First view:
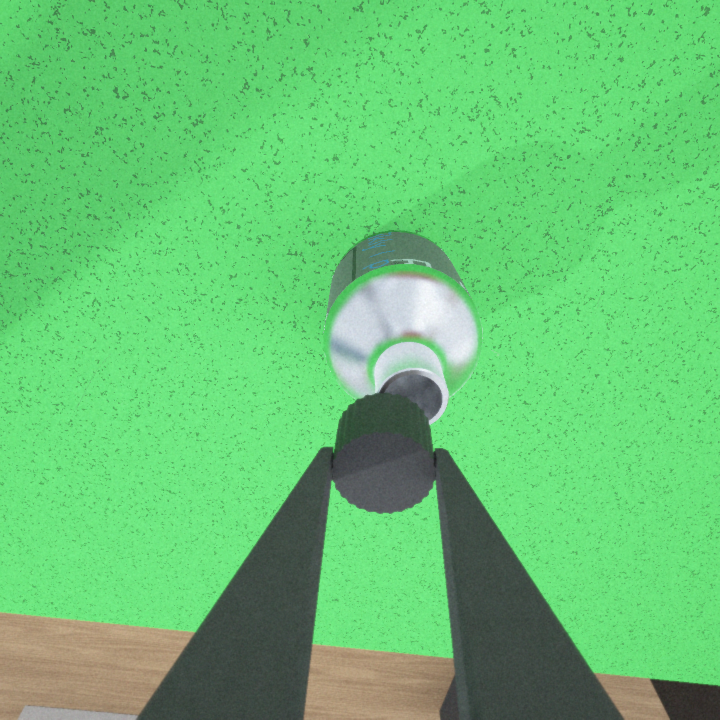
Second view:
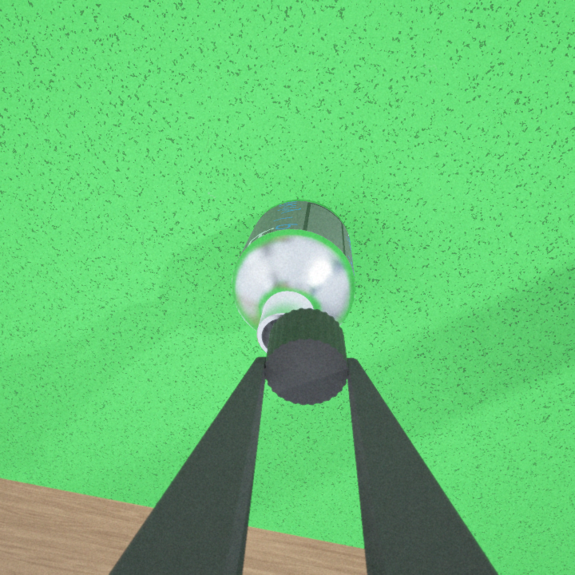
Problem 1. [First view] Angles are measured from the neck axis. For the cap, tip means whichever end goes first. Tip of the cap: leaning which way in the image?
Right
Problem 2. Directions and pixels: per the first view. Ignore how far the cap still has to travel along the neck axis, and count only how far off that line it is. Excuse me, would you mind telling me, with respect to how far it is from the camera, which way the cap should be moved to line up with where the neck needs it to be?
Nearer the camera
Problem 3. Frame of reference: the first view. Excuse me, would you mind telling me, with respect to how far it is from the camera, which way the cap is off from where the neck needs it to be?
Too far from the camera
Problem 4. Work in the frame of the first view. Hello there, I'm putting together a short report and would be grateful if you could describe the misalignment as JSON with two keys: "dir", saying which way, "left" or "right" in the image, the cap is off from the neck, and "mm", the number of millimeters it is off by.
{"dir": "left", "mm": 9.8}
